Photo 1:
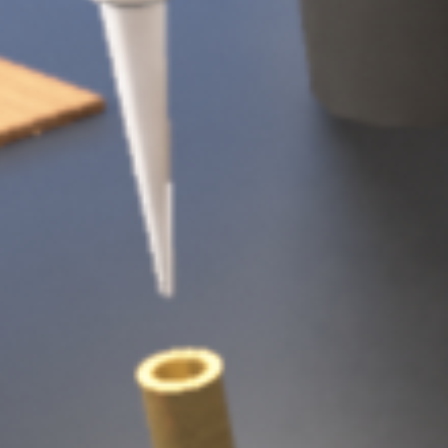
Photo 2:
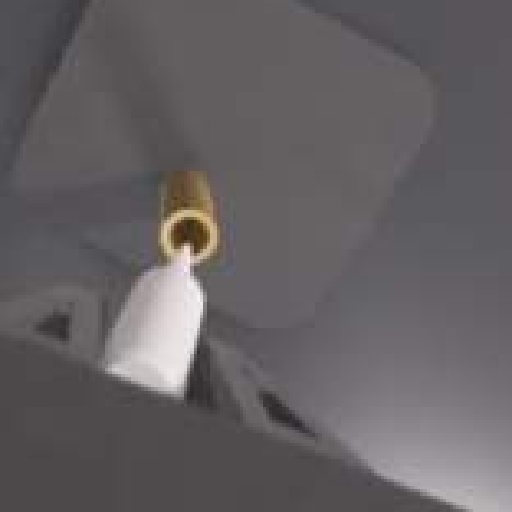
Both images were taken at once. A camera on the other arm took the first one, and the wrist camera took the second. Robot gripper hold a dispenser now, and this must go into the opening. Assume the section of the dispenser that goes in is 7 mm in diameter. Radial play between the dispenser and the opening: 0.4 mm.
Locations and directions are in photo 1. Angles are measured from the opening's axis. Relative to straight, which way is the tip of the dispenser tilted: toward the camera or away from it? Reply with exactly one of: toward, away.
away
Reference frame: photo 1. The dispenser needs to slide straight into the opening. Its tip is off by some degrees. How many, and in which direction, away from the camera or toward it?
5 degrees, away from the camera.
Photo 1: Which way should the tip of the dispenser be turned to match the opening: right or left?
Right
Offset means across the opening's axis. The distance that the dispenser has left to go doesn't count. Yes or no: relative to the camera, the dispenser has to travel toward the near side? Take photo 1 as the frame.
No
